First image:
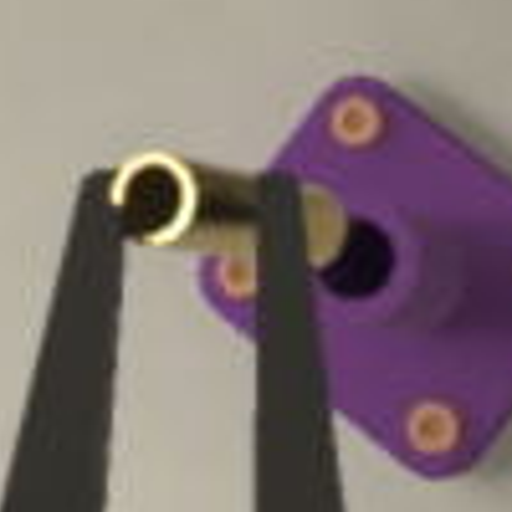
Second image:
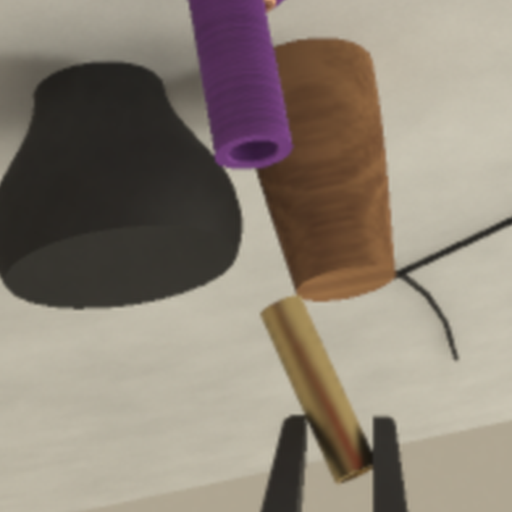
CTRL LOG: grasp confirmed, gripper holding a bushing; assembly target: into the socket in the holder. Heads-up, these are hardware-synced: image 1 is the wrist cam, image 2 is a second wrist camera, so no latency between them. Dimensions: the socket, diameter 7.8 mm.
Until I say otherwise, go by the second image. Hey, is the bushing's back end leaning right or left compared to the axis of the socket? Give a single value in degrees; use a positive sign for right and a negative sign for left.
+13

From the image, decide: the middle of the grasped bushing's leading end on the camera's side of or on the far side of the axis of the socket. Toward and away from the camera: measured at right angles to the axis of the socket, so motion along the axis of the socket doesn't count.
Far side

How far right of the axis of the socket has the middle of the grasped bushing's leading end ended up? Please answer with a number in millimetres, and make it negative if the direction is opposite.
-0.1
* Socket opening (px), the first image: (354, 258)
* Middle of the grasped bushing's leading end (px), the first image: (307, 227)
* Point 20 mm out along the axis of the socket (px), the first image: (317, 246)
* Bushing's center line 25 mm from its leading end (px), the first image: (170, 201)
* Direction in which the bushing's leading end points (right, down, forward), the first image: [0.41, 0.22, 0.89]
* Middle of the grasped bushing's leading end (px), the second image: (280, 306)
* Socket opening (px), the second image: (253, 152)
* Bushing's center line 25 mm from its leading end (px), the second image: (349, 456)
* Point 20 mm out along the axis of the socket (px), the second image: (275, 271)
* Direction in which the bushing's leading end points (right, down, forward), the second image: [-0.42, -0.86, 0.28]
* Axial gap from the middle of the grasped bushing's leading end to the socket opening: 25.3 mm
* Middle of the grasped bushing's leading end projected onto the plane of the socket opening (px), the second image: (253, 156)
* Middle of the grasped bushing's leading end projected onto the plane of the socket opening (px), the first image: (356, 244)
